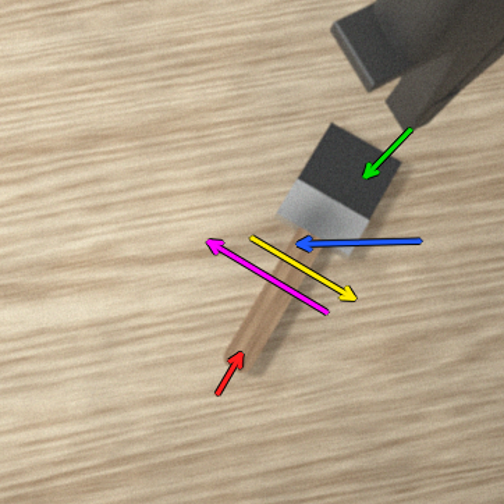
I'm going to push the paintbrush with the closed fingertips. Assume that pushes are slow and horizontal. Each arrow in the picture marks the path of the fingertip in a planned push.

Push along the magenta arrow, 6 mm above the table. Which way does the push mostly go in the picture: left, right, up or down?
left

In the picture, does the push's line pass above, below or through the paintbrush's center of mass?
Below it

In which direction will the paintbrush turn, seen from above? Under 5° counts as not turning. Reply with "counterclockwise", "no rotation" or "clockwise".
clockwise
